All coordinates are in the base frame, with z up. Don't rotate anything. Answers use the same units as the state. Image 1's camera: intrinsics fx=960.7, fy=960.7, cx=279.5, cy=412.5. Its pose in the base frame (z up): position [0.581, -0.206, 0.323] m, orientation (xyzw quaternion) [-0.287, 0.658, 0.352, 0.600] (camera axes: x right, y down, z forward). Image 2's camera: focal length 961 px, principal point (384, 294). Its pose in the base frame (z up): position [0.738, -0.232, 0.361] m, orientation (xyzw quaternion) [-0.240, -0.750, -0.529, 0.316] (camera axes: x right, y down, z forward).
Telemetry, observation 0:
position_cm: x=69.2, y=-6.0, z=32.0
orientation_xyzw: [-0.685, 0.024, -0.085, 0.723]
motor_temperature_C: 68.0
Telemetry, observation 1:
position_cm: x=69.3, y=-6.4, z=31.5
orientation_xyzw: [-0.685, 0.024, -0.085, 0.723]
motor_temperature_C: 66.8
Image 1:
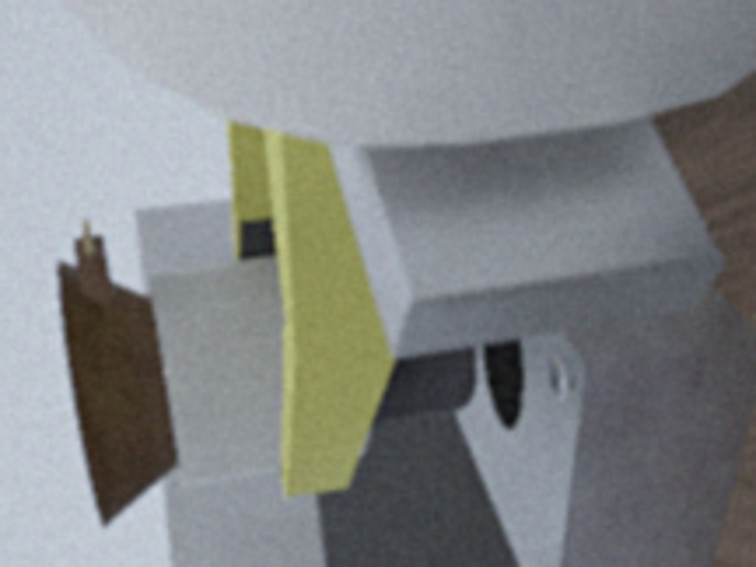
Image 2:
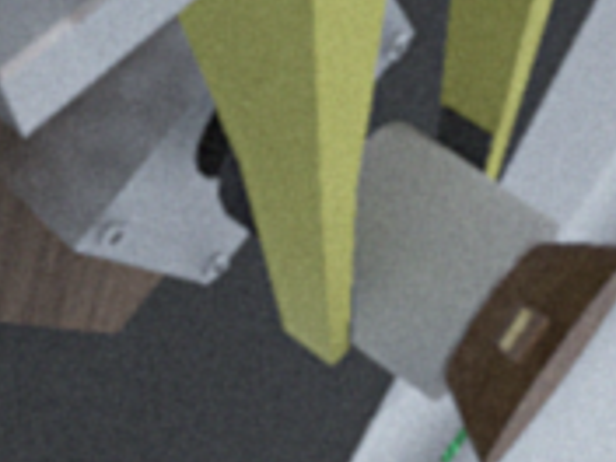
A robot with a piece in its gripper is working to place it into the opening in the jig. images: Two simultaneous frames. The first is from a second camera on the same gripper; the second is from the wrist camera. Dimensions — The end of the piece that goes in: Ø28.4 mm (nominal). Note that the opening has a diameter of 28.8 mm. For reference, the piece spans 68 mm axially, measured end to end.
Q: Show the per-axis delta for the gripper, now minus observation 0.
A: x=0.1, y=-0.4, z=-0.5
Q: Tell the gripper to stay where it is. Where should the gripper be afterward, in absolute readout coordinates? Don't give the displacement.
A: x=69.3, y=-6.4, z=31.5
